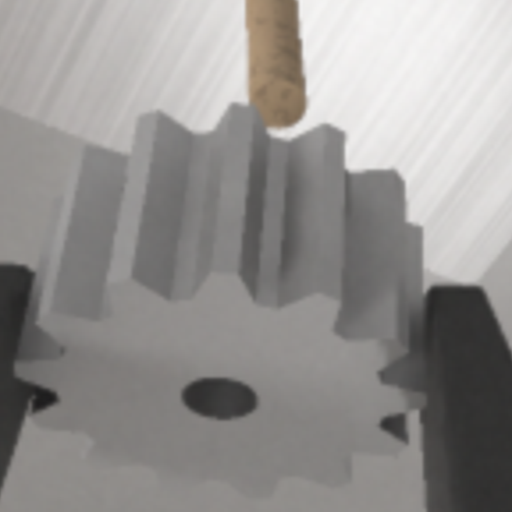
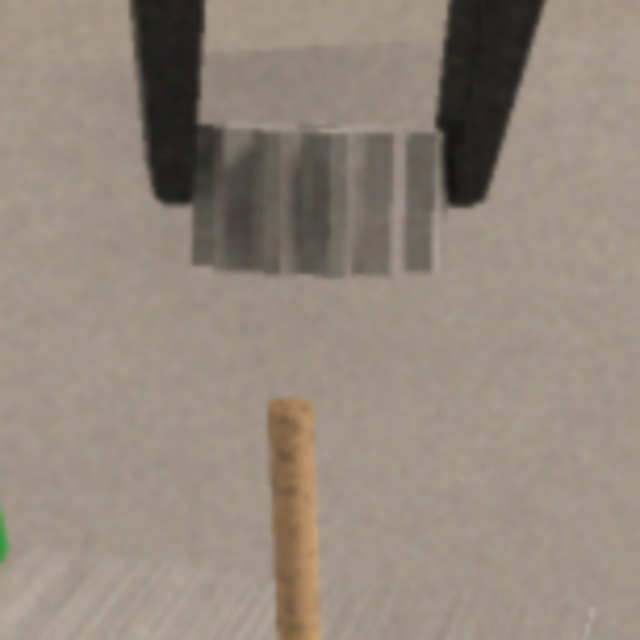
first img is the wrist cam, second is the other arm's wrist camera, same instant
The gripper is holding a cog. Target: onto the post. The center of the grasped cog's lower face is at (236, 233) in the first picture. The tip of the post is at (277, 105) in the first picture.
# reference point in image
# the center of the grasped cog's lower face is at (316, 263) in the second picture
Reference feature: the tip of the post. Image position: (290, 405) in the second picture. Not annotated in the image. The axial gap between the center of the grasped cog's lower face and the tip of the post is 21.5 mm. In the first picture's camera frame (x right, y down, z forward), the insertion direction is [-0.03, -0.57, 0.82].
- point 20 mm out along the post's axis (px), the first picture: (284, 213)
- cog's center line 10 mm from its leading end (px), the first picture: (228, 312)
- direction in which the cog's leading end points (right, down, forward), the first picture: [0.06, -0.71, 0.70]
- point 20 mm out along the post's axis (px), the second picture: (285, 279)
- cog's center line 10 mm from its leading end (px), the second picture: (317, 195)
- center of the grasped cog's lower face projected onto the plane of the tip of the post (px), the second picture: (320, 399)
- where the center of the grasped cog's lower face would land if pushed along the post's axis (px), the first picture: (235, 114)

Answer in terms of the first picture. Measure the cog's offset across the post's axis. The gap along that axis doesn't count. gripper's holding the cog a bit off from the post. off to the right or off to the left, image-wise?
to the left

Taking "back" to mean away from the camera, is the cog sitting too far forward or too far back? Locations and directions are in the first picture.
too far back

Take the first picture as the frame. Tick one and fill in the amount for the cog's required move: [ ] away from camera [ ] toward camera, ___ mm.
Toward camera, 1 mm

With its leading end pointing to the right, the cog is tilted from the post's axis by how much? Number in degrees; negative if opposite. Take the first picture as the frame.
+5

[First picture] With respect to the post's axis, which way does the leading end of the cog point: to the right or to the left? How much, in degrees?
5° right

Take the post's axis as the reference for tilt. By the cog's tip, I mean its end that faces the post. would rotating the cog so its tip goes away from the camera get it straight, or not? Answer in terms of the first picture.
yes

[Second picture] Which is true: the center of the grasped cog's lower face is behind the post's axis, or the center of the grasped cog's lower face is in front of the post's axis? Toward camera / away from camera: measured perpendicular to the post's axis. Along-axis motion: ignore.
behind

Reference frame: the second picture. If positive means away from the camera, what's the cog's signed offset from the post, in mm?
+2 mm
